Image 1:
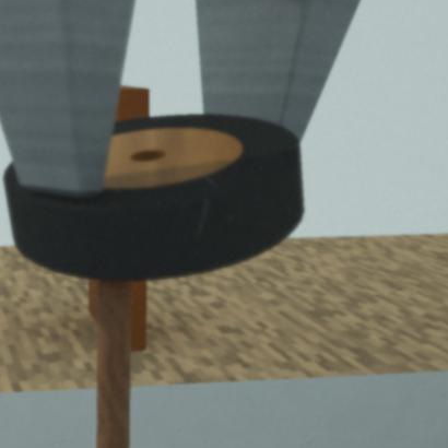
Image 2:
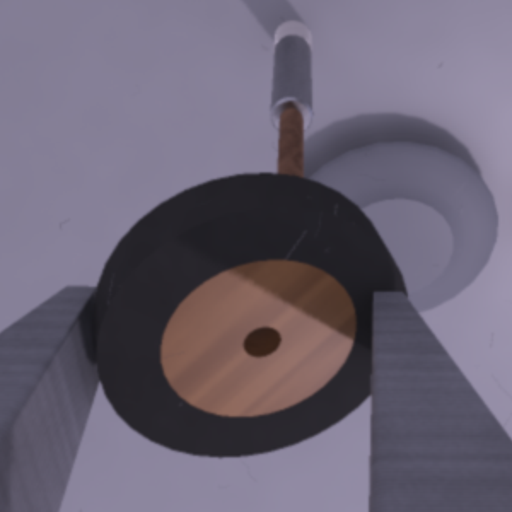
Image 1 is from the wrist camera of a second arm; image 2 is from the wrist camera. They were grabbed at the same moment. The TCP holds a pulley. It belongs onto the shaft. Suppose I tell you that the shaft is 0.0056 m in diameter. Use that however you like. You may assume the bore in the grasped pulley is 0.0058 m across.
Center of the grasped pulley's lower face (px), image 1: (155, 220)
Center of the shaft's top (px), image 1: (114, 280)
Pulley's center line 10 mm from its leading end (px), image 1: (148, 163)
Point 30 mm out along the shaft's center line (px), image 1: (116, 98)
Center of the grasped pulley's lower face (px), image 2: (248, 299)
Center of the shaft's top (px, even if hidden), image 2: (288, 277)
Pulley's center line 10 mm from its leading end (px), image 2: (260, 337)
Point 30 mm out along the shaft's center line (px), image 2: (285, 404)
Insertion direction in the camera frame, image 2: [-0.11, -0.55, 0.83]
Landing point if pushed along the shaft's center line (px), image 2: (251, 263)
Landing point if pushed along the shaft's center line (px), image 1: (154, 278)

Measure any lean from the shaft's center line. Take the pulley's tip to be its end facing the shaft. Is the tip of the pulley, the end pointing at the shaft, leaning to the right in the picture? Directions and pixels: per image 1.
Yes

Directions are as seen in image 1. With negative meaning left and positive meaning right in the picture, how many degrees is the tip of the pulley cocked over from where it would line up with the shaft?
7°

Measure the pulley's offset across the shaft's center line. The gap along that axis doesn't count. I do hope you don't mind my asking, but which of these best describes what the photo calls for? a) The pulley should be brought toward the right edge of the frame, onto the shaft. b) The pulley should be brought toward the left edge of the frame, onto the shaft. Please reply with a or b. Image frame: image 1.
b

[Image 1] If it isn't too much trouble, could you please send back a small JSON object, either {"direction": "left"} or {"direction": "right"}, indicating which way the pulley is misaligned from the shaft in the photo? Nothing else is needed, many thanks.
{"direction": "right"}

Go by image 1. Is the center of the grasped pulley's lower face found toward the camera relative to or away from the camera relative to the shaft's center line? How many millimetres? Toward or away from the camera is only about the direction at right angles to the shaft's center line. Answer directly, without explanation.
Away, 2 mm

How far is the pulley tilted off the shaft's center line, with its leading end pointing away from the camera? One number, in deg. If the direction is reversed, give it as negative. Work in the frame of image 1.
12
